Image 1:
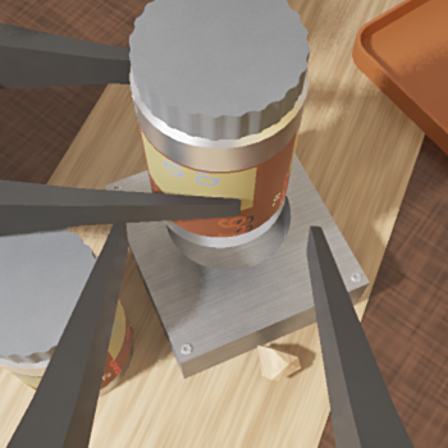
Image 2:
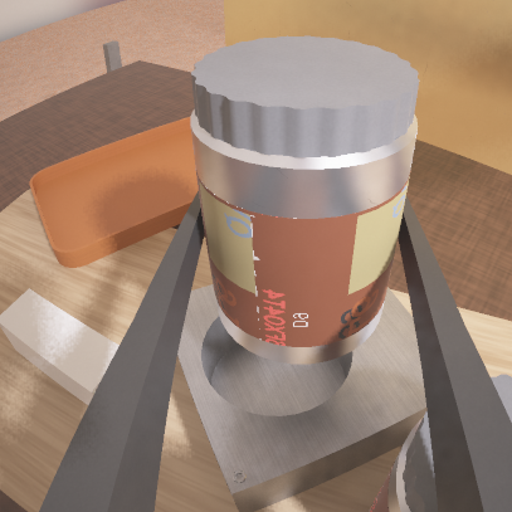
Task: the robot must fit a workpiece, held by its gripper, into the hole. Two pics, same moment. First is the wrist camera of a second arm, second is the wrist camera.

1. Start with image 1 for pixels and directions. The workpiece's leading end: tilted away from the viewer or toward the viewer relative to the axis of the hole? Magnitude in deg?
0°

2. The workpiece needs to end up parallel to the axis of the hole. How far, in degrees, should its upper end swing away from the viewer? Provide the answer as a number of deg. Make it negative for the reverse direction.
0
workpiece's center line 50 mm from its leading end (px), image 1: (219, 123)
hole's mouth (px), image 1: (228, 212)
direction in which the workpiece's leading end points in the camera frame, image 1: [-0.02, 0.37, 0.93]

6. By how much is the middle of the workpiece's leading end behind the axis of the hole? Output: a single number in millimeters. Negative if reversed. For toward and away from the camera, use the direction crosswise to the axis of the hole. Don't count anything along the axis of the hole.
-10

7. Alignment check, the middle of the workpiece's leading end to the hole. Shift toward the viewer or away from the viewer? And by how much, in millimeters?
away, 10 mm
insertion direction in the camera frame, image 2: [-0.03, 0.76, 0.65]
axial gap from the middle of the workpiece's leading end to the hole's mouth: 40 mm
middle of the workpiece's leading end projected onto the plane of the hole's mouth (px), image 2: (298, 357)

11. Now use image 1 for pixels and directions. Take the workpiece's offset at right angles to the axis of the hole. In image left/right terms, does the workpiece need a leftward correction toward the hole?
No

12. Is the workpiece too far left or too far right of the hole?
left
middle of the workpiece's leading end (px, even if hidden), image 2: (299, 298)
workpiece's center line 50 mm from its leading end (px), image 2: (302, 192)
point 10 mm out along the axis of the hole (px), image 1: (228, 203)
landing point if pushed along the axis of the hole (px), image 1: (219, 228)
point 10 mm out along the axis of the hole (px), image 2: (276, 335)
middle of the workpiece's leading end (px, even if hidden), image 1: (219, 189)
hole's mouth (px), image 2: (276, 348)
